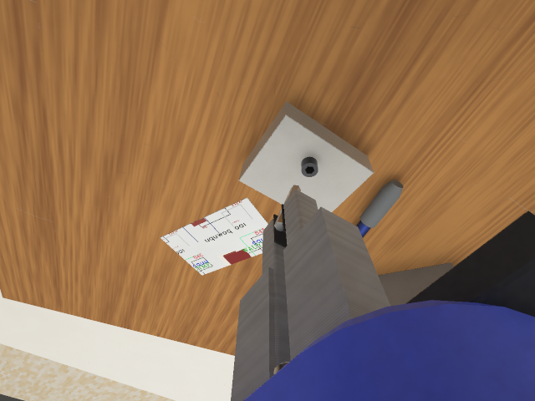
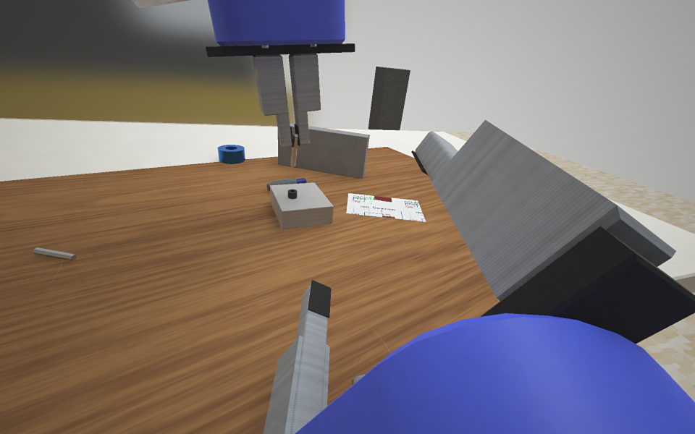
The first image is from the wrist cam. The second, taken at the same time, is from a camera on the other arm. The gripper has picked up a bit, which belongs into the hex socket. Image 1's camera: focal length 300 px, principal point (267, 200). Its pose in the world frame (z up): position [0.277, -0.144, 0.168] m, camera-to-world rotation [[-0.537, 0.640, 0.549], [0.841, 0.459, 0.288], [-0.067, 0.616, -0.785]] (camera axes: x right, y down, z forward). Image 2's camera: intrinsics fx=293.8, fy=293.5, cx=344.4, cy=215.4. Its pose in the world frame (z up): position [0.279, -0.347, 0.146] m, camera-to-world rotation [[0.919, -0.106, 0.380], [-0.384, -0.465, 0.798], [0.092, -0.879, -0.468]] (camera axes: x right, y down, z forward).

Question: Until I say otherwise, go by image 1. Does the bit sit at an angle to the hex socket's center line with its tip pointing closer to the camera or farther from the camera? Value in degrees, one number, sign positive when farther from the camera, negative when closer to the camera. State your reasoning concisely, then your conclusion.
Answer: Tip at (296, 188)
30 mm back along its center line: (280, 226)
If it were straight, that would be at (296, 235)
The difference has a component of 8.2 px closer to the camera
At about 1.94 px/mm, that's 8.2 / 1.94 = 4.2 mm
Its rear end leans asin(4.2 / 30) = 8° that way, so its tip points farther from the camera
Answer: 8
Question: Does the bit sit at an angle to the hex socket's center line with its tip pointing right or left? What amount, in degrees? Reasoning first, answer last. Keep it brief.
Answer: Tip at (296, 188)
30 mm back along its center line: (280, 226)
If it were straight, that would be at (296, 235)
The difference has a component of 15.5 px left
At about 2.66 px/mm, that's 15.5 / 2.66 = 5.8 mm
Its rear end leans asin(5.8 / 30) = 11° that way, so its tip points right
Answer: Right, 11°
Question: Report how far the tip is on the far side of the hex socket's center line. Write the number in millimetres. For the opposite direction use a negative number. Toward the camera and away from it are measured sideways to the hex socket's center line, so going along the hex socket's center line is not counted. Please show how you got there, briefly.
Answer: Image 1: tip at (296, 188), hex socket at (309, 170)
Image 2: tip at (292, 165), hex socket at (292, 191)
Let g be the gap along the axis, d the offset away from image 1's camera, and s the offset to the right in image 1
s ≈ -7.2 mm
In image 1 it looks 7.9 mm out along the axis: 0.54 g + 0.84 d + 0.03 s = 7.9
In image 2 it looks 22.8 mm out along the axis: 0.92 g + 0.32 d + 0.24 s = 22.8
Solving: g = 30.0 mm, d = -9.6 mm
Answer: -9.6
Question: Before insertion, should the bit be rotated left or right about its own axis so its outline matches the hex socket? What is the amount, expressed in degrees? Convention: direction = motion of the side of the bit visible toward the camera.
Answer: Hard to tell from this view: probably between 10° left and 23° right. A closer look or another angle would help.
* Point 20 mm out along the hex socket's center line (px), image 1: (311, 191)
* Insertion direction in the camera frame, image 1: [0.07, -0.62, 0.78]
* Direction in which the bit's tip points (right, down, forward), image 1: [0.27, -0.50, 0.82]
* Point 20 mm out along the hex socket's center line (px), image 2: (292, 171)
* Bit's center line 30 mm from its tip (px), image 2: (295, 135)
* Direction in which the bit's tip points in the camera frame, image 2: [-0.19, 0.74, 0.64]
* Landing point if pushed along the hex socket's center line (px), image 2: (292, 196)
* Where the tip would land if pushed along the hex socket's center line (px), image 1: (295, 155)
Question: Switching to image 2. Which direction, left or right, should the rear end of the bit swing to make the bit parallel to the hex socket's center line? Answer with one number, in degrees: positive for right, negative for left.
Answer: -4
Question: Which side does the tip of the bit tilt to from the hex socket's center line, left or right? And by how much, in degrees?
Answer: Left, 4°
